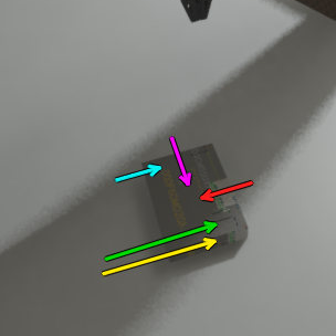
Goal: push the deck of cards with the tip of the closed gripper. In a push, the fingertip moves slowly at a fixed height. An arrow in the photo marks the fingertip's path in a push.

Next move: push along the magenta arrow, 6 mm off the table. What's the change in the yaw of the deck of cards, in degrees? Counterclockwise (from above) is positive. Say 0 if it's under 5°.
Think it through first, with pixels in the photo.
The push goes from (171, 138) to (188, 184).
In the photo, it goes mostly down.
The center of mass is at (192, 198).
The push's line passes through the center of mass.
Pushing down, through the center of mass, slides it with almost no turn.
Answer: 0
